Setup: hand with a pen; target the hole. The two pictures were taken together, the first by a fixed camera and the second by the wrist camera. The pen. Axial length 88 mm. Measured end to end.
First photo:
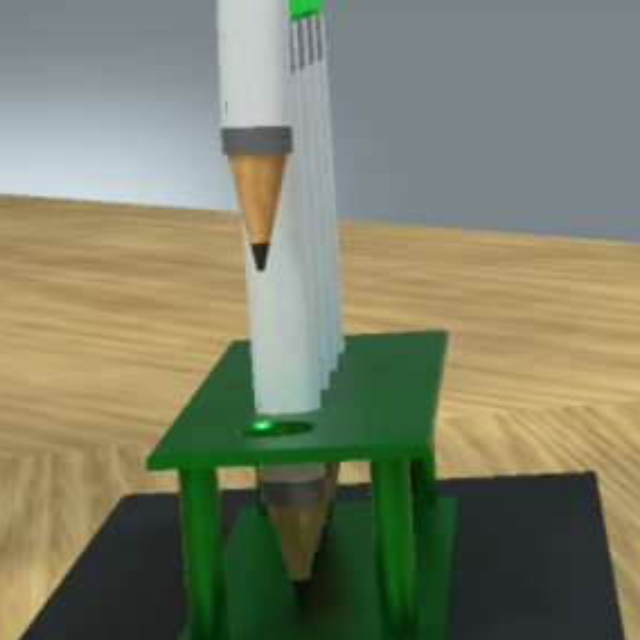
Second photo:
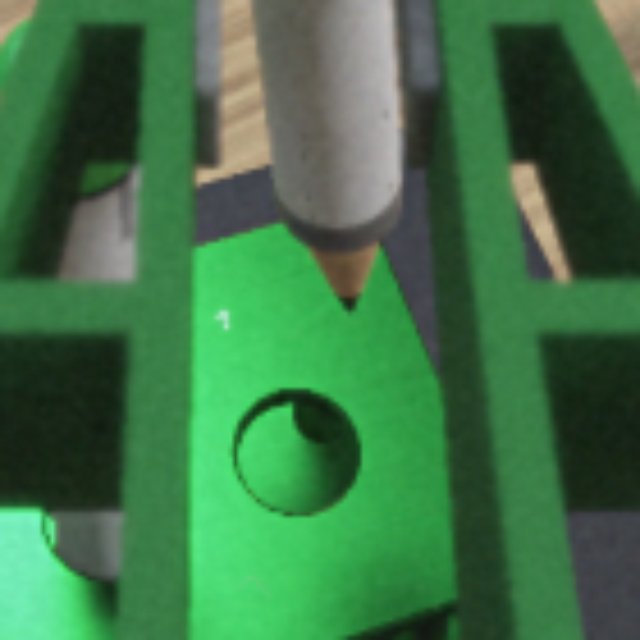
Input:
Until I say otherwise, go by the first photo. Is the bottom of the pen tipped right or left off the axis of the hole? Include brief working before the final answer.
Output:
Bottom at (260,271)
30 mm back along its center line: (253,32)
If it were straight, that would be at (244,32)
The difference has a component of 9.6 px right
At about 8.06 px/mm, that's 9.6 / 8.06 = 1.2 mm
Its back end leans asin(1.2 / 30) = 2° that way, so its bottom points left
So: left
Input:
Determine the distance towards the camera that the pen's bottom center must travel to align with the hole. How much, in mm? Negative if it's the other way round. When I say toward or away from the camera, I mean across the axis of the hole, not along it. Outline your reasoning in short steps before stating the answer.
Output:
The first photo: bottom at (260,271), hole at (277,429)
The second photo: bottom at (349,306), hole at (296,450)
Let g be the gap along the axis, d the offset away from the first photo's camera, and s the offset to the right in the first photo
s ≈ -0.7 mm
In the first photo it looks 20.0 mm out along the axis: 0.98 g + 0.19 d = 20.0
In the second photo it looks 3.5 mm across the axis (right is positive): -0.88 d - 0.47 s = 3.5
Solving: g = 21.1 mm, d = -3.6 mm
So: -3.6
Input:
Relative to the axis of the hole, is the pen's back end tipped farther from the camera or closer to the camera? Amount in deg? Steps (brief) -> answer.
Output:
If it were straight, the pen would be seen about 83° from end-on
It's seen about 88° from end-on
Its back end leans 88 - 83 = 5° farther from the camera, so its bottom points closer to the camera
So: farther, 5°
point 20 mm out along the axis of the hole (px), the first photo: (266,276)
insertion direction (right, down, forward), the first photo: [0.05, 0.98, 0.18]
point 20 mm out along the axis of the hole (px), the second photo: (302,324)
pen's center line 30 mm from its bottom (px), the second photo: (327,67)
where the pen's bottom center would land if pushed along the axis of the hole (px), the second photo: (339,440)
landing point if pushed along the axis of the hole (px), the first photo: (272,434)
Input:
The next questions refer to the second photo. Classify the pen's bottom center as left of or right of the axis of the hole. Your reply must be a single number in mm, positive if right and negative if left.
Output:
3.5
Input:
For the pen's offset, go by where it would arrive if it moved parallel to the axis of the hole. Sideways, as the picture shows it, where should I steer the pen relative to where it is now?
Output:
Further left
